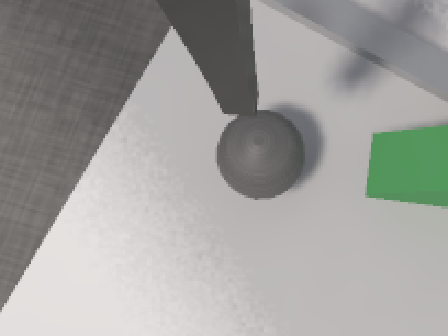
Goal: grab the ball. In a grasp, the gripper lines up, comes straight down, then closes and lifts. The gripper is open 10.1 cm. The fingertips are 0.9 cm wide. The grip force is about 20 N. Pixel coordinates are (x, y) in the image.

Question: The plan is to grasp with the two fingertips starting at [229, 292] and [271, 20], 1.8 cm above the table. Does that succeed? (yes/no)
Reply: yes
